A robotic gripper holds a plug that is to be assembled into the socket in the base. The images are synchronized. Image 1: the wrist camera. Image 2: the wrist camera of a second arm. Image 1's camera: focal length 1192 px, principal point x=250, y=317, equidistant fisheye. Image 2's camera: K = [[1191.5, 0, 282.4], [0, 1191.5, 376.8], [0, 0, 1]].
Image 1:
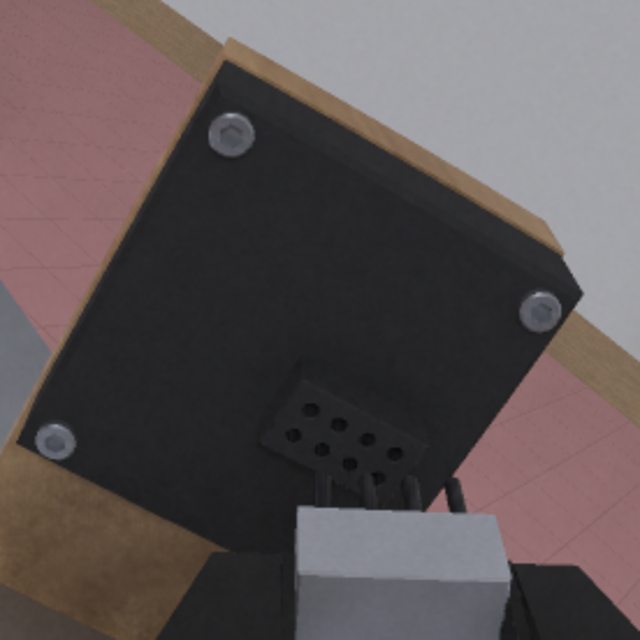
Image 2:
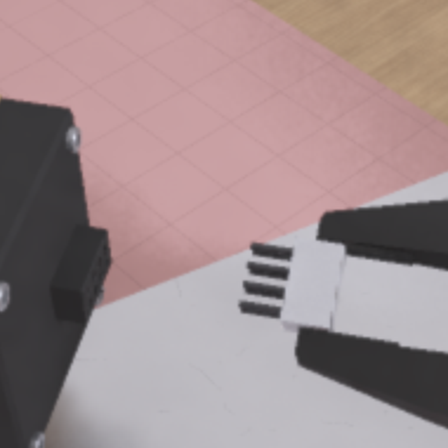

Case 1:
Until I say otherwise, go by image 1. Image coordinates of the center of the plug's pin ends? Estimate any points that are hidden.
x=385, y=500
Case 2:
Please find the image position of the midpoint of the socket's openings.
x=344, y=445
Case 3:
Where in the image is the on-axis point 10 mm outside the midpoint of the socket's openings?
x=347, y=478
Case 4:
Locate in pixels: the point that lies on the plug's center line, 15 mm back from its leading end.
x=394, y=573
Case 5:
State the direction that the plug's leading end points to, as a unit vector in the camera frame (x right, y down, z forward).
[0.03, -0.39, 0.92]
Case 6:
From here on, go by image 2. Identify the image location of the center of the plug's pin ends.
x=246, y=277
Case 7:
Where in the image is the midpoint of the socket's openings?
x=98, y=276
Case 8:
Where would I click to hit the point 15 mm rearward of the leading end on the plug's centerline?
x=304, y=287
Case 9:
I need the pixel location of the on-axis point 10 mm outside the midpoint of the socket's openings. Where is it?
x=134, y=282
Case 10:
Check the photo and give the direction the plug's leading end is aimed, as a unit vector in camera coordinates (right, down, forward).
[-0.98, -0.17, 0.11]
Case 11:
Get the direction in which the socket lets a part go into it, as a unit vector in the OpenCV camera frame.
[-0.98, -0.17, 0.11]
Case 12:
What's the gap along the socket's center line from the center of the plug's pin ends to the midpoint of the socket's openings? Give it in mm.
41.9 mm
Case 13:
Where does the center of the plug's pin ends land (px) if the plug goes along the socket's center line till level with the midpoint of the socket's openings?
x=85, y=251
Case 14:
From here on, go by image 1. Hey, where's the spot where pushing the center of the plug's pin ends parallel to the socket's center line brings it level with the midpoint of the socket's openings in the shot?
x=366, y=352
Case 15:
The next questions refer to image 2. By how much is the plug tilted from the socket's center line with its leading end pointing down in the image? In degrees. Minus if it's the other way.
0.0
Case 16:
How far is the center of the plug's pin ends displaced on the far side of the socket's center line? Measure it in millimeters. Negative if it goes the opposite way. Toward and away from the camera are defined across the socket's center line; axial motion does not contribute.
-15.0
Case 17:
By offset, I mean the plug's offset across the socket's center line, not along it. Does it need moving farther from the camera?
Yes.
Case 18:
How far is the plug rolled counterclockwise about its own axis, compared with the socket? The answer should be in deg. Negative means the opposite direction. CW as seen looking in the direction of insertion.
27.2
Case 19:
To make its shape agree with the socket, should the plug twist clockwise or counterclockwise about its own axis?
Clockwise
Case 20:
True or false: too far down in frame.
False
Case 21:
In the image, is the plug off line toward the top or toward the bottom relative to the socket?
Toward the top
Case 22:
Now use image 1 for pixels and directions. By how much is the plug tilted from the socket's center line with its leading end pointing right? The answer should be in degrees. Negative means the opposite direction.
0.0
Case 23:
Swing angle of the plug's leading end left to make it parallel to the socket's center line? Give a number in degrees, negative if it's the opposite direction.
0.0
